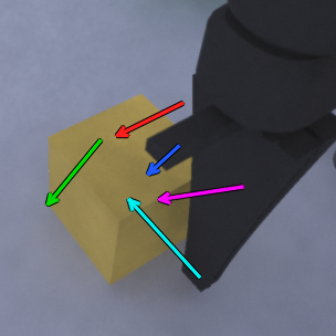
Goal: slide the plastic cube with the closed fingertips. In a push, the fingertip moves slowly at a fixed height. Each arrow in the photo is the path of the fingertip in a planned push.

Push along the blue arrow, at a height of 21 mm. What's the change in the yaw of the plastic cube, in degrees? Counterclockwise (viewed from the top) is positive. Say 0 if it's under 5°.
0
